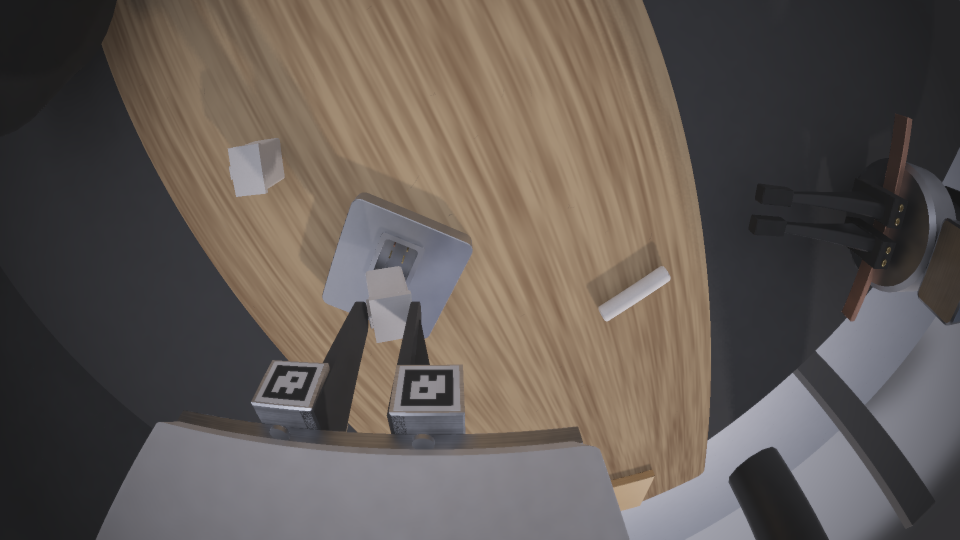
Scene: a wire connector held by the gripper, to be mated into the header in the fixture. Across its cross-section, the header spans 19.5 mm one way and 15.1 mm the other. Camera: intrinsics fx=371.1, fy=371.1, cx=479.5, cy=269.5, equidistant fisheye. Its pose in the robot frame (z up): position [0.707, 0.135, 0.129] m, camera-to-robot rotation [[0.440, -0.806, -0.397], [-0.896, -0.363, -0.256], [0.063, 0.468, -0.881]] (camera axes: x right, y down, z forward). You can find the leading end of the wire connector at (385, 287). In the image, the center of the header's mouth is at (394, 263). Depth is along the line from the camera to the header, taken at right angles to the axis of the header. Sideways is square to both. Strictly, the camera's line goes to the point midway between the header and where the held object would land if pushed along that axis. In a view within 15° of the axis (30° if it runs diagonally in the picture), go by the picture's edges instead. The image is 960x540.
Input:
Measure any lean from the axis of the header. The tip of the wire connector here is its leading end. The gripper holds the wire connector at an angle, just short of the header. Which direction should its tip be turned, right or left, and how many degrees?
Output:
Right, 17 degrees
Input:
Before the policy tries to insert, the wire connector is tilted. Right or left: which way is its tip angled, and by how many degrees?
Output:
Left, 17 degrees
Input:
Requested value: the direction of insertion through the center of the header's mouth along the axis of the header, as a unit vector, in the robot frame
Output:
[0.00, 0.00, -1.00]
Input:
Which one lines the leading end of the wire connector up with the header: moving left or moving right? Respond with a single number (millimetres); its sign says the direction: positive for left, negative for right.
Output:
-1
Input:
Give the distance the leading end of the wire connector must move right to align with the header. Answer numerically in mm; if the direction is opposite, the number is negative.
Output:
1
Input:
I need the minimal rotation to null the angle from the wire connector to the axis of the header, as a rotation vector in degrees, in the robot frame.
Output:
[-17, -2, 0]
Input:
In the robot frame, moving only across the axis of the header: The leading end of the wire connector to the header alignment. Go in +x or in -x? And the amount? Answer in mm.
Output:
5 mm +x
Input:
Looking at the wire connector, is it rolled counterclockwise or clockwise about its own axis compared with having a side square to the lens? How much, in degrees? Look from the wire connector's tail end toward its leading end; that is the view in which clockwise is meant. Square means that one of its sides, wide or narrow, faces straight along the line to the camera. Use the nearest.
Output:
4 degrees clockwise
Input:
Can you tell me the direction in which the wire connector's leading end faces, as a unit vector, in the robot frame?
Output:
[-0.03, 0.29, -0.96]
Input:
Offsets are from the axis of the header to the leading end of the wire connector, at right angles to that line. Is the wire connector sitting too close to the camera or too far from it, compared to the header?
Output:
Too far
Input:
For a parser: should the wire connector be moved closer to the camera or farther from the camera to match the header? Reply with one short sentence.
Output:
It should be moved closer to the camera.
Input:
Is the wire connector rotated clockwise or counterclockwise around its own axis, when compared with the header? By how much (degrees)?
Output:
25 degrees counterclockwise
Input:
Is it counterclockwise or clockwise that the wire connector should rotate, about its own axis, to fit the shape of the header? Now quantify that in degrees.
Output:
25 degrees clockwise
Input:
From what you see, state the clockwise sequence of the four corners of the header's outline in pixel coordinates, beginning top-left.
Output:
(385, 238), (419, 251), (403, 287), (371, 275)
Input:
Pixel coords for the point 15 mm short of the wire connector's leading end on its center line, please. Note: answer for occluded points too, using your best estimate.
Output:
(390, 310)
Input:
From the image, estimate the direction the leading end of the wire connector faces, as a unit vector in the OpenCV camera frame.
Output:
[-0.33, -0.53, 0.78]
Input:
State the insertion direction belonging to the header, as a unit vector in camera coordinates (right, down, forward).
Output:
[-0.06, -0.47, 0.88]
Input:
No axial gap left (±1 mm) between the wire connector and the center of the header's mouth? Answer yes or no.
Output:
no
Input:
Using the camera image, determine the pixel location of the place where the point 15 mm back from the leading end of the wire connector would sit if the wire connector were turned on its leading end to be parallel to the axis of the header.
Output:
(379, 308)
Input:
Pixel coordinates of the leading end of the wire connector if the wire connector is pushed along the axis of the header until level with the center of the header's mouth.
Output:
(390, 272)
